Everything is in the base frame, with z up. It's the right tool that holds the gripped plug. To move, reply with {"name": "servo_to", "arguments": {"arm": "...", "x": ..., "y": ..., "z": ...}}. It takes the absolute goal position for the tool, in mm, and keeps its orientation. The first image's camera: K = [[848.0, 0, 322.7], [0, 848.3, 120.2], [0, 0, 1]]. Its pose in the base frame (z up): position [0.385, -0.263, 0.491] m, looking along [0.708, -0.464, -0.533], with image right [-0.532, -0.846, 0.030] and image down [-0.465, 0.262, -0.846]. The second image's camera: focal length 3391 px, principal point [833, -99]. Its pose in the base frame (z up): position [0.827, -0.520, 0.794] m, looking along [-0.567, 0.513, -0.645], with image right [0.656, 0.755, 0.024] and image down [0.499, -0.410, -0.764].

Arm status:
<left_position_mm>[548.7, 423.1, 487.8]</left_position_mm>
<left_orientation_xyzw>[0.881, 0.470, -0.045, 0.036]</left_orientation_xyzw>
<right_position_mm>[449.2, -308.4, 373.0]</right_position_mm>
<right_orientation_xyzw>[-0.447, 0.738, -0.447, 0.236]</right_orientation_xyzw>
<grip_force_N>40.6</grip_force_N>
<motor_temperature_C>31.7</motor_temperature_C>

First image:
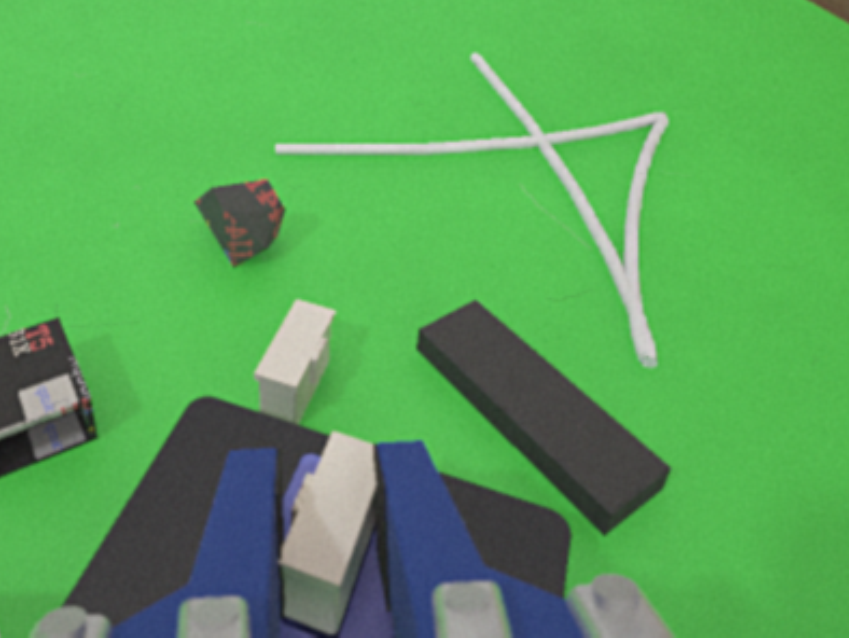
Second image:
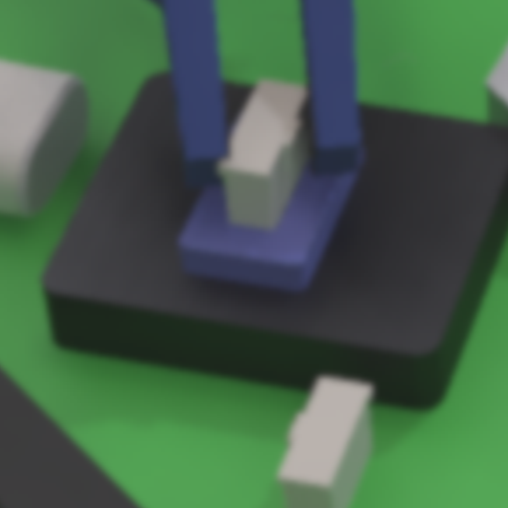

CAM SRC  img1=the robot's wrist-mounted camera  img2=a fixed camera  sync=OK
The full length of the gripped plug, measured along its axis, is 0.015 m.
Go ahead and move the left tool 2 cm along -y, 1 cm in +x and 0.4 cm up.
{"name": "servo_to", "arguments": {"arm": "left", "x": 558.7, "y": 403.1, "z": 491.8}}
